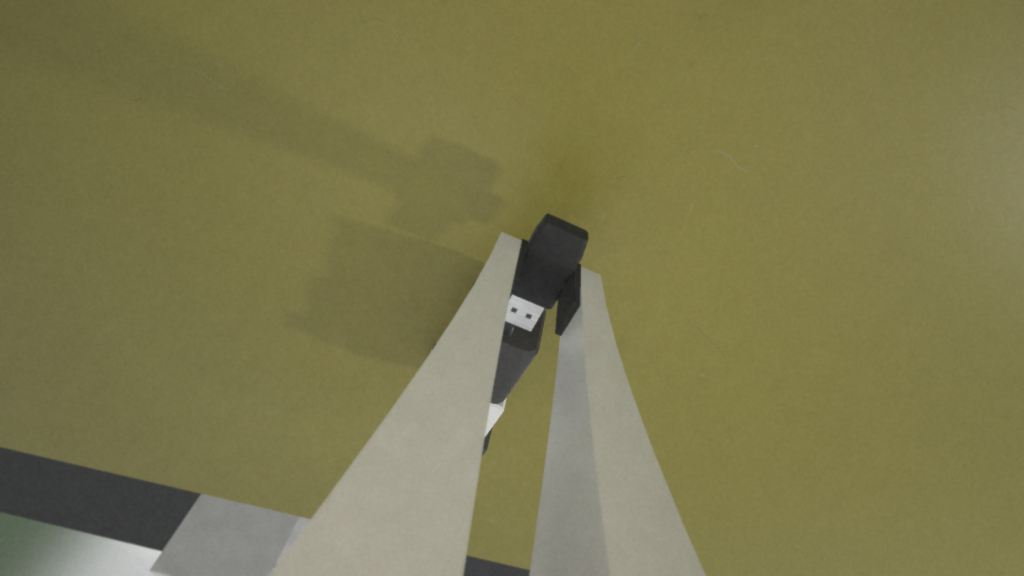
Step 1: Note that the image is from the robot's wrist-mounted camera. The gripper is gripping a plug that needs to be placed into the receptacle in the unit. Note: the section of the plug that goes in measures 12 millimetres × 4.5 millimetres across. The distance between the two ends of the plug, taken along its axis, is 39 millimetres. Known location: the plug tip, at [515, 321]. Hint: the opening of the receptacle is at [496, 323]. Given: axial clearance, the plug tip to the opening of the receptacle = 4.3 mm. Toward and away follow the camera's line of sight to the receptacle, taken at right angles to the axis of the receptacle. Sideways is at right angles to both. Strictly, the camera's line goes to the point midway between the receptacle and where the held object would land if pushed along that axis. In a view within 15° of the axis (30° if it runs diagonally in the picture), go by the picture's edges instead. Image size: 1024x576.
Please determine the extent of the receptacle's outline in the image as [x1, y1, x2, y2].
[477, 311, 514, 335]

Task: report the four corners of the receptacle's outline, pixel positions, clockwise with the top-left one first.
[480, 311], [514, 325], [511, 335], [477, 321]

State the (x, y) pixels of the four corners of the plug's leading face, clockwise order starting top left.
[500, 310], [532, 324], [530, 332], [498, 318]

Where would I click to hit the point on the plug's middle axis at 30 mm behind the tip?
[553, 251]

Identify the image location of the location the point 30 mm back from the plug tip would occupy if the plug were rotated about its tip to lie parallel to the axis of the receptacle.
[552, 260]

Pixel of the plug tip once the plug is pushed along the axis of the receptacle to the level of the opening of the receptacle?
[510, 328]

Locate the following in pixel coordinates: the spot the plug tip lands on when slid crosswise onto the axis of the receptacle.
[500, 315]

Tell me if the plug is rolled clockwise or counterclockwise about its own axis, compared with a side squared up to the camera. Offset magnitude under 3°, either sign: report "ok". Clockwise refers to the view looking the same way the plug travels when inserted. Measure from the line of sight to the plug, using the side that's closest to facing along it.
counterclockwise

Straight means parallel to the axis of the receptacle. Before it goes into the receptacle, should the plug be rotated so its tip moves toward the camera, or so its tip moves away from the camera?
It should be rotated so its tip moves away from the camera.
